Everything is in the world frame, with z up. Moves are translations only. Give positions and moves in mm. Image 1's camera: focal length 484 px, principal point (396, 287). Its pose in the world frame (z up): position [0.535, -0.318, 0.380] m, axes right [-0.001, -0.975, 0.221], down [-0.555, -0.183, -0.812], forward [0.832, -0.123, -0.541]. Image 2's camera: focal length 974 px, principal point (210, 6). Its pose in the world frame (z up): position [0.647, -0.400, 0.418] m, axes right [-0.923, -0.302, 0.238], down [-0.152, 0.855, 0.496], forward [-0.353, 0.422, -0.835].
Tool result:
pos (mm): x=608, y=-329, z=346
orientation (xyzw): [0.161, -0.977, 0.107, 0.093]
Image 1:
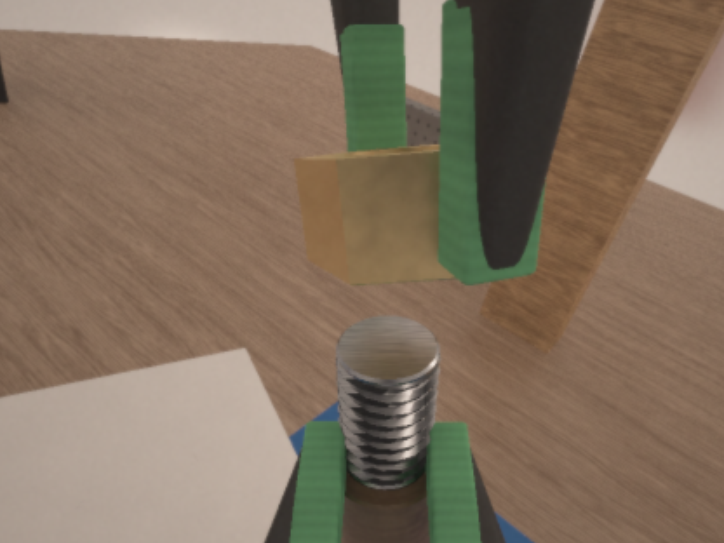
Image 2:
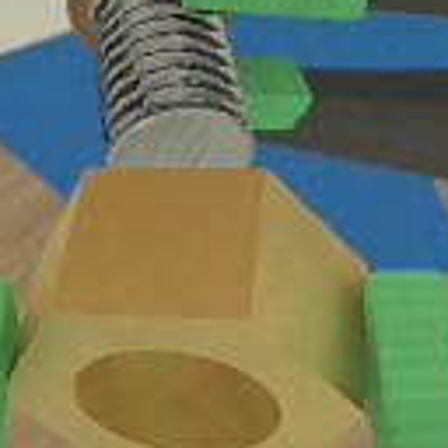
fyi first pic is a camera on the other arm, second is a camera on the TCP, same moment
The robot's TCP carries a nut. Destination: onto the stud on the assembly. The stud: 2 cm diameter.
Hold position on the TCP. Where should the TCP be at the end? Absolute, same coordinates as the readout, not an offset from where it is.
x=608, y=-329, z=346

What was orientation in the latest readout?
[0.161, -0.977, 0.107, 0.093]

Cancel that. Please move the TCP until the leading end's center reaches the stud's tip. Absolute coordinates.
x=606, y=-328, z=328
